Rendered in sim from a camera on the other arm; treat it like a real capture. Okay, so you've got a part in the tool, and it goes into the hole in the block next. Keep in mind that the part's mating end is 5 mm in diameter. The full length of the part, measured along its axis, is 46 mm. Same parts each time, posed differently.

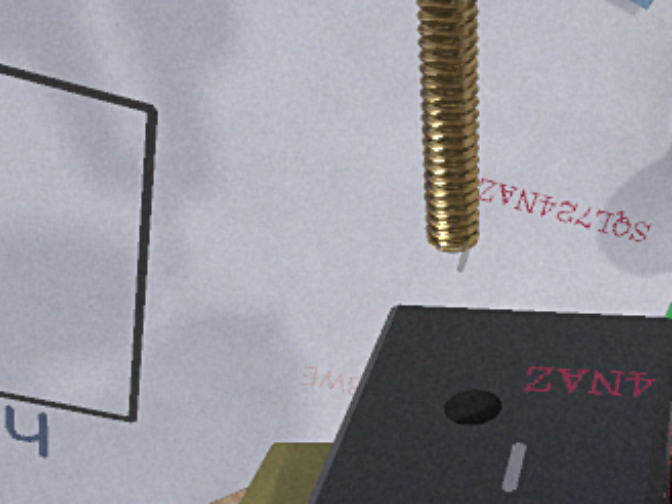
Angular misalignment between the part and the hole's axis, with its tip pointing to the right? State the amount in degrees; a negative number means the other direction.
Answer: -5

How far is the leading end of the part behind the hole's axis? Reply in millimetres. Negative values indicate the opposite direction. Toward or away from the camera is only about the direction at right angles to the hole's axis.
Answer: -0.2

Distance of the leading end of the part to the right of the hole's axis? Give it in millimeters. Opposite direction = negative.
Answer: -0.1
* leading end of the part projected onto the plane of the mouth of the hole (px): (472, 408)
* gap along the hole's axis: 19.9 mm

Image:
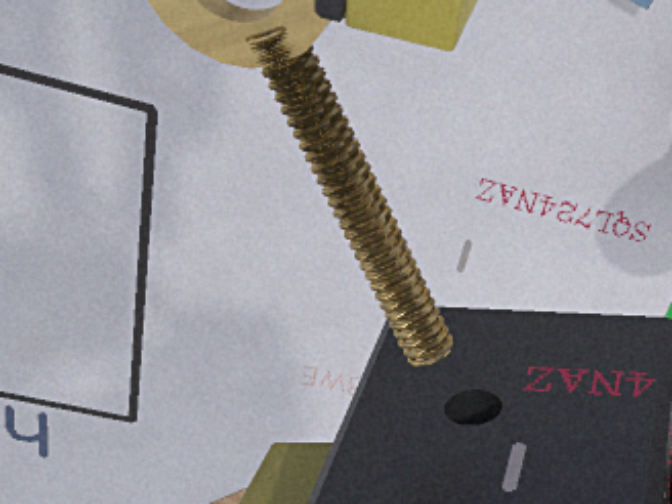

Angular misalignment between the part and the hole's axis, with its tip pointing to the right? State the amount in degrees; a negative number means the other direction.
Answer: +16

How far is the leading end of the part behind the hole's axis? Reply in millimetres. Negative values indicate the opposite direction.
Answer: -2.3

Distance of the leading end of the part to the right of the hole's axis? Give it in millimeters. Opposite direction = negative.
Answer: -3.4
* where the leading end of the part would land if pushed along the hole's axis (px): (442, 425)
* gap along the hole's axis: 9.1 mm

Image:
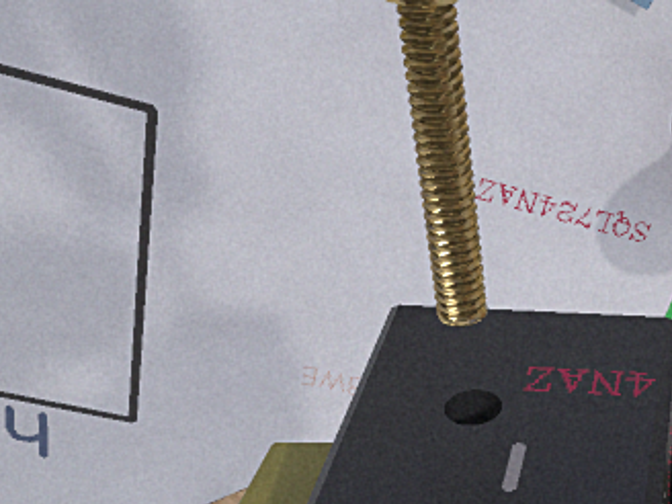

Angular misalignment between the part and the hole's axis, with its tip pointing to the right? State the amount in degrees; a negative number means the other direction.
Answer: 0

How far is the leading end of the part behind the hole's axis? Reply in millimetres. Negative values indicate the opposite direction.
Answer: +0.1

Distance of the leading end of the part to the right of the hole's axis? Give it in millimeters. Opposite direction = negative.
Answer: 0.0
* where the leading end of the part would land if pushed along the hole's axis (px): (473, 406)
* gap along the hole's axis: 11.6 mm

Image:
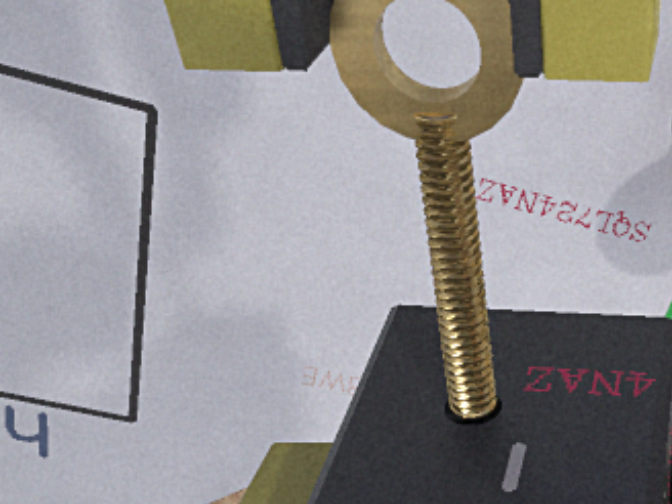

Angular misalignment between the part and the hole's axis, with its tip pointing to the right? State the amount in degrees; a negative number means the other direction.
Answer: 0

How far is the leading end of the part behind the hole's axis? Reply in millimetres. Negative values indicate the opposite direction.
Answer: +0.2

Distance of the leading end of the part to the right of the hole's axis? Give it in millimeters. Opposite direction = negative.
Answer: 0.0
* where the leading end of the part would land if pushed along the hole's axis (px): (473, 406)
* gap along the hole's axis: 0.2 mm

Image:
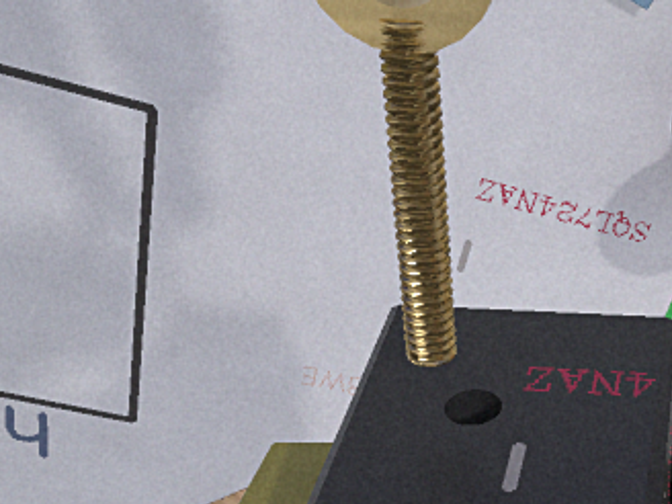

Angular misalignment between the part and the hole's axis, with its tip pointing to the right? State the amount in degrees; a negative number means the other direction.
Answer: -3

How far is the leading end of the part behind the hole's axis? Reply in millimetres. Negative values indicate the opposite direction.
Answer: -1.2

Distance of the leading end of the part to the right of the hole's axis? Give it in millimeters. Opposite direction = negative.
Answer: -3.5
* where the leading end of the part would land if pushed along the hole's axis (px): (440, 418)
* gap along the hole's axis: 8.1 mm

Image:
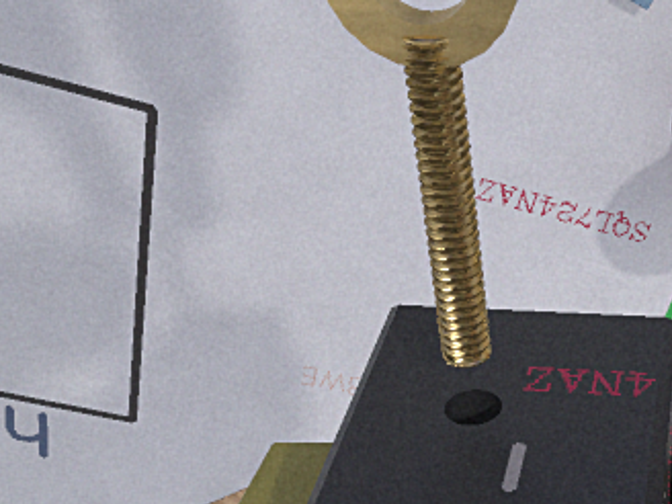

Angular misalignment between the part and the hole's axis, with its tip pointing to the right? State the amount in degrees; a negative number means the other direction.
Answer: 0

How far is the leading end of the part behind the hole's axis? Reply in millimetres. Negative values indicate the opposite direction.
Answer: 0.0

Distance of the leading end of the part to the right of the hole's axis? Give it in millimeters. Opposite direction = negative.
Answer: 0.0
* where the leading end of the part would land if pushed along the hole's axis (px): (473, 407)
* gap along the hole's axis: 6.7 mm

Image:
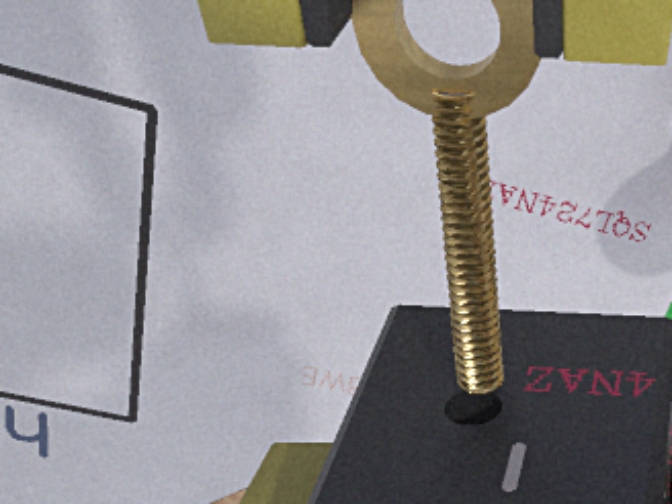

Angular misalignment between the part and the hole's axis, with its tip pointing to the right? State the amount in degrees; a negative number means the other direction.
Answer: -1

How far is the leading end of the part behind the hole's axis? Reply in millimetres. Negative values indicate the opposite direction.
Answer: +3.1

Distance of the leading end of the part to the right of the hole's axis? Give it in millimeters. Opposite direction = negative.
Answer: +1.1
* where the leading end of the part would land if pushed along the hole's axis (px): (481, 388)
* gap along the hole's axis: 0.9 mm

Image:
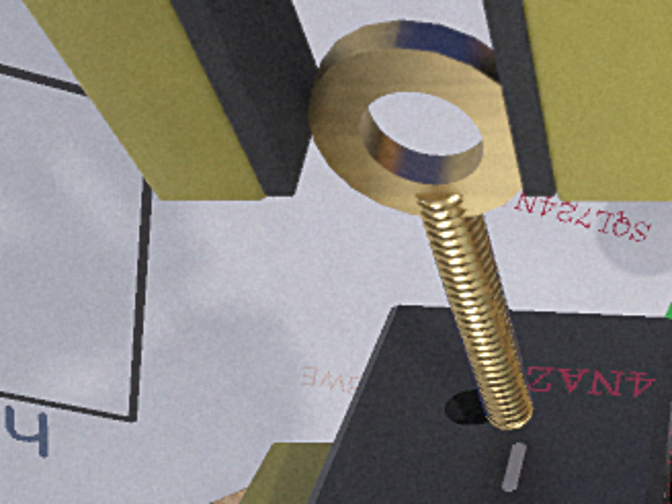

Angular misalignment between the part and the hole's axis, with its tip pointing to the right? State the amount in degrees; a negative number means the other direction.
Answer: +7

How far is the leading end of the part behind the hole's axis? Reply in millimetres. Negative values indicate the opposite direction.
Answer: -4.3

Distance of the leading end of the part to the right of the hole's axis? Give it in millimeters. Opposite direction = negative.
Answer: +3.7
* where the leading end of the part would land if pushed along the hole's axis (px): (512, 429)
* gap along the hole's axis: 2.5 mm
